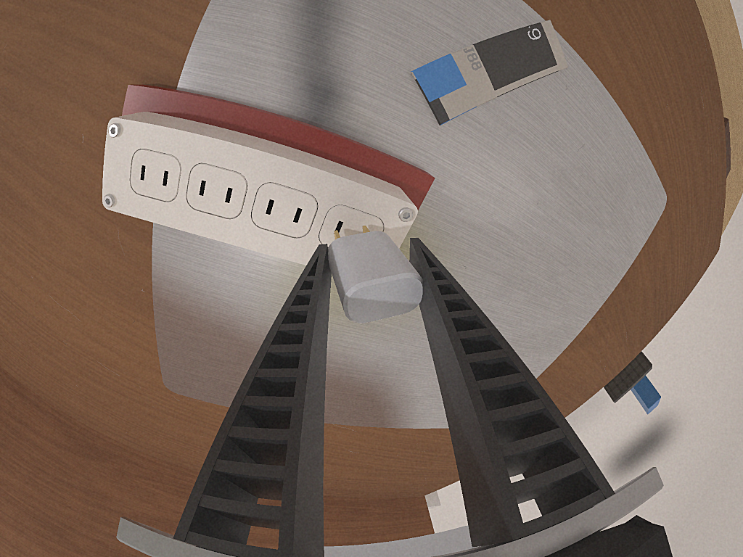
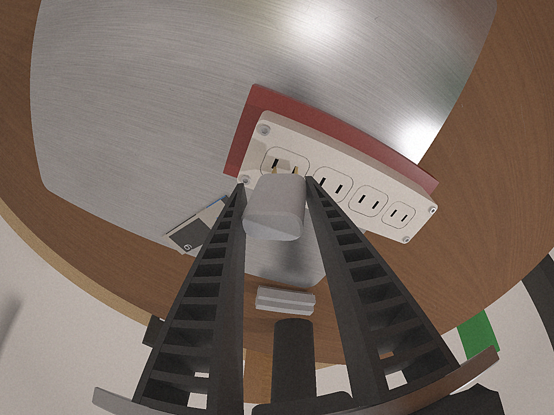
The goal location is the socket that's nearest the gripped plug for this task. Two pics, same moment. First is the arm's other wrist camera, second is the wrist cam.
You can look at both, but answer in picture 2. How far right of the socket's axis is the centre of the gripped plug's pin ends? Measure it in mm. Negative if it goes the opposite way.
1
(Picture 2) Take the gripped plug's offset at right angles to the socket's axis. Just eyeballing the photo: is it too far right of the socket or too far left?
It's too far right.
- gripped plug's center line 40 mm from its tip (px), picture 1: [377, 284]
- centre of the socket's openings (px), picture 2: [284, 167]
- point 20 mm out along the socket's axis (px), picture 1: [356, 254]
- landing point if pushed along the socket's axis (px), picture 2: [286, 168]
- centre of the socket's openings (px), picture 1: [351, 232]
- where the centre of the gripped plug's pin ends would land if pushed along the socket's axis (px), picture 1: [349, 230]
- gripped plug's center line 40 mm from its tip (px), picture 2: [274, 214]
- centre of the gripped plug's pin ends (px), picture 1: [350, 234]
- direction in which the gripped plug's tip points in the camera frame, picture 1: [-0.28, -0.54, 0.80]
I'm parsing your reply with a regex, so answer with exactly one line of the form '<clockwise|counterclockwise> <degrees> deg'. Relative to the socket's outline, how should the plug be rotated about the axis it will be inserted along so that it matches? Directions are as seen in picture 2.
clockwise 27 deg
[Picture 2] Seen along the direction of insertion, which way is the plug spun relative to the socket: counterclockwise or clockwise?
It's spun counterclockwise.
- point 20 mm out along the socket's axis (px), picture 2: [284, 184]
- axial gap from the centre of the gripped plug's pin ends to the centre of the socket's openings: 3 mm
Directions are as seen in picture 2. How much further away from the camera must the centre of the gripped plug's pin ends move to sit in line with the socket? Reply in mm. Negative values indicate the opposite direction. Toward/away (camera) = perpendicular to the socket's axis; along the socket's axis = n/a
-1
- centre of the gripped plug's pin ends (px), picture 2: [286, 171]
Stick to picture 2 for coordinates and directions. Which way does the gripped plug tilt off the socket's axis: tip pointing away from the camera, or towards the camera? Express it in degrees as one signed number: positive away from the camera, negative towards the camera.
-1
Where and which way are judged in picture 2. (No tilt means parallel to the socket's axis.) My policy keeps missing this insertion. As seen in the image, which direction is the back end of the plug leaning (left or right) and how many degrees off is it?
Left, 7 degrees
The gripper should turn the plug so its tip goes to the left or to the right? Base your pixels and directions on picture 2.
So the tip goes to the left.
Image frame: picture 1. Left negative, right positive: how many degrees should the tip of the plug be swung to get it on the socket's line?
7°
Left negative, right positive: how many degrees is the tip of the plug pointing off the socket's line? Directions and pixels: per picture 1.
-7°
